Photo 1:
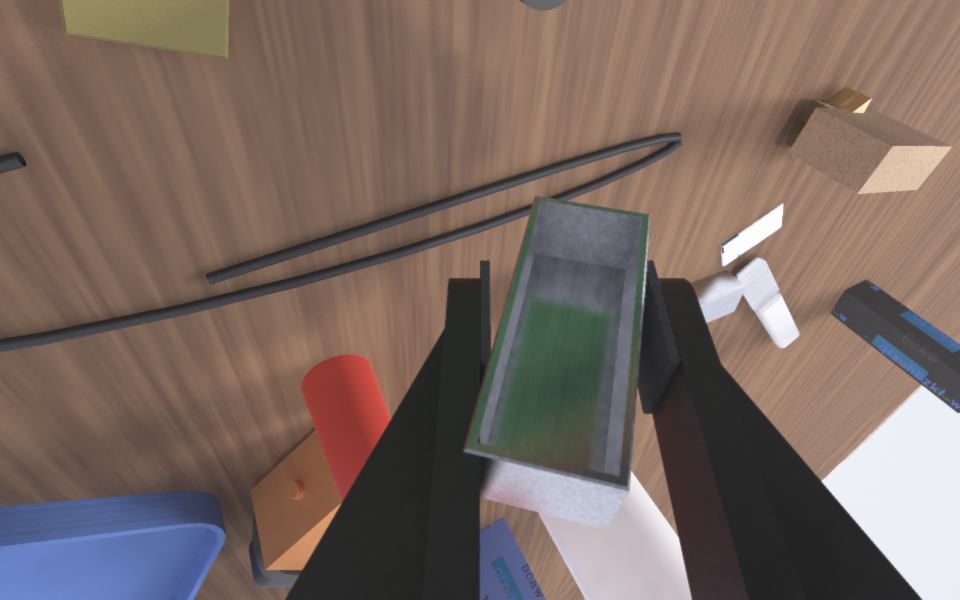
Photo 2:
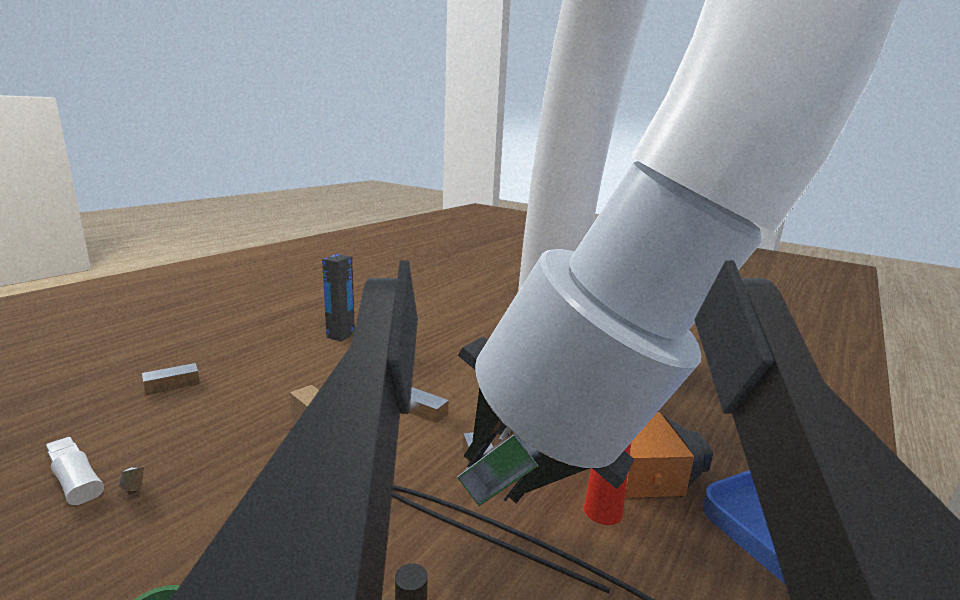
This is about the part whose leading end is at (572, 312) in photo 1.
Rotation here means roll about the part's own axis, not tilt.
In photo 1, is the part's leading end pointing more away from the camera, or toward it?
toward
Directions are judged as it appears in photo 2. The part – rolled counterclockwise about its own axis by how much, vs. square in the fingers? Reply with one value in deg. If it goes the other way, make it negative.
-14
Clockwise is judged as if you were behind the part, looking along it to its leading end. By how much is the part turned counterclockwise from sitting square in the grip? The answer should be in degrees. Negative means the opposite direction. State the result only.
14
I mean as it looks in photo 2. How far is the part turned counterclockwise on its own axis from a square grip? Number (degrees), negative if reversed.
-14
